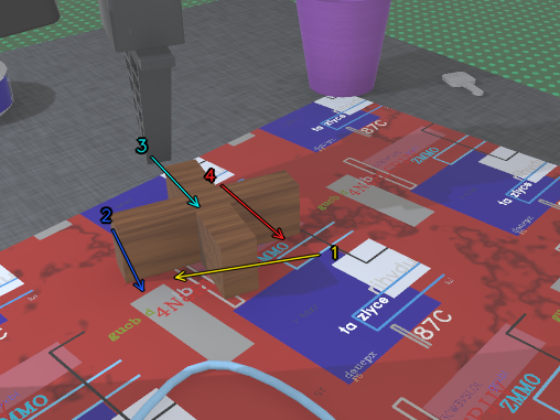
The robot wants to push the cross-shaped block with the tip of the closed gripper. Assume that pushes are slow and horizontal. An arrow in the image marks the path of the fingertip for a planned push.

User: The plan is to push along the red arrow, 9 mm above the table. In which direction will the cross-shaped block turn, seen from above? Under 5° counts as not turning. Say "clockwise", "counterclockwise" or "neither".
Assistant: clockwise
